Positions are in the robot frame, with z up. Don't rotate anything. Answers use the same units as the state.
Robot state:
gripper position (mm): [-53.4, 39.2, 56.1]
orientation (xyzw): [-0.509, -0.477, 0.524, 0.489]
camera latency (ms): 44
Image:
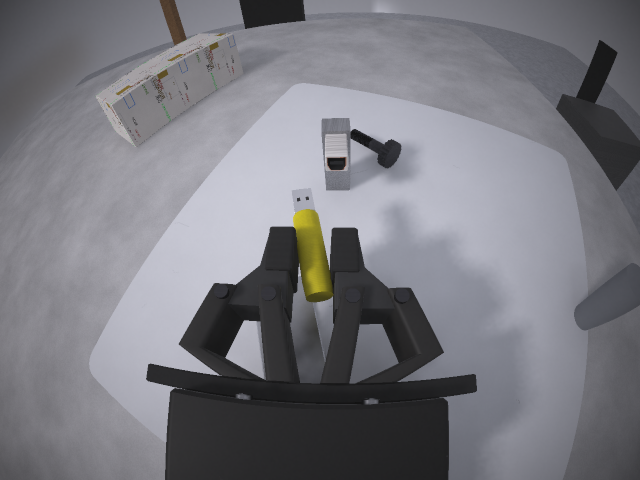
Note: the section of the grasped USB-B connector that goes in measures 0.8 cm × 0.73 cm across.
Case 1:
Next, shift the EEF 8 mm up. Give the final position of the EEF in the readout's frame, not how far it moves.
[-53.4, 39.2, 64.1]
